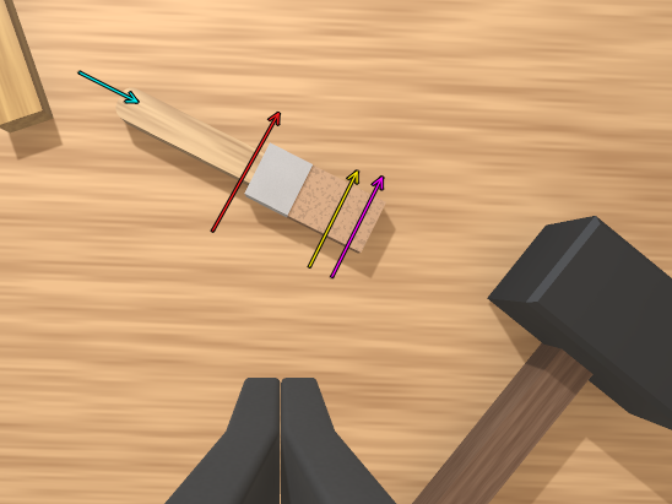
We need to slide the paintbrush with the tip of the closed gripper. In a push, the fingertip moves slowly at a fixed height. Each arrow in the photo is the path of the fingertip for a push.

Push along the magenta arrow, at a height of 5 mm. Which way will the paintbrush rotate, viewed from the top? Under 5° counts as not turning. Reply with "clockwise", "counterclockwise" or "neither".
counterclockwise

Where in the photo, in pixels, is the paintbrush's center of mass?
(260, 171)

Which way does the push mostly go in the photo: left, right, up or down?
up
